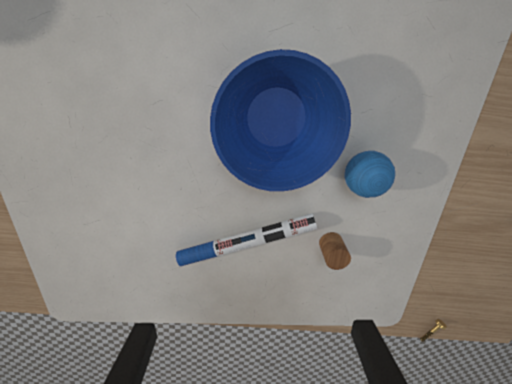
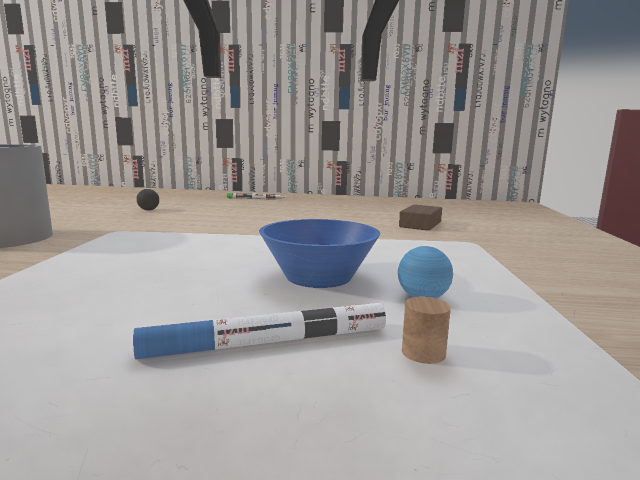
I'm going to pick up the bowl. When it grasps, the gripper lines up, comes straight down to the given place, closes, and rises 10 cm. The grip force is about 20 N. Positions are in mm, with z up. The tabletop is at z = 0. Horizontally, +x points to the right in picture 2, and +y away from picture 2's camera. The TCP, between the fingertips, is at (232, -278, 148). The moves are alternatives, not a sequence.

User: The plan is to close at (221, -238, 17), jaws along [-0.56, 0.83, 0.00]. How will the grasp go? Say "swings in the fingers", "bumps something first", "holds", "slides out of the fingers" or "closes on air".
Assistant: slides out of the fingers

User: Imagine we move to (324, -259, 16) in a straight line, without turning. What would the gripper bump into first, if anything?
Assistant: The bowl
